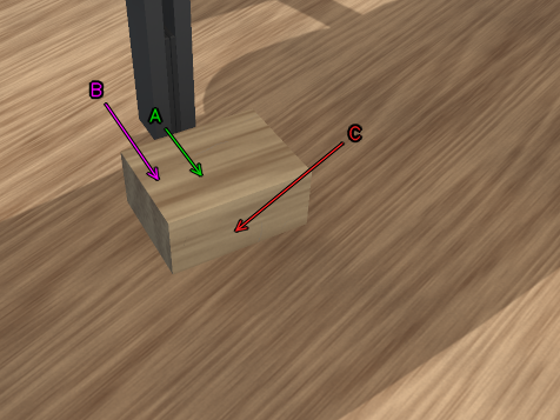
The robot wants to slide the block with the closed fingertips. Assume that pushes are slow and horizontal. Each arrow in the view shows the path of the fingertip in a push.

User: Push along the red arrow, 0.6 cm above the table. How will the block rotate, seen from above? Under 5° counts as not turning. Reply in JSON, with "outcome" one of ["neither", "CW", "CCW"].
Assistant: {"outcome": "CW"}
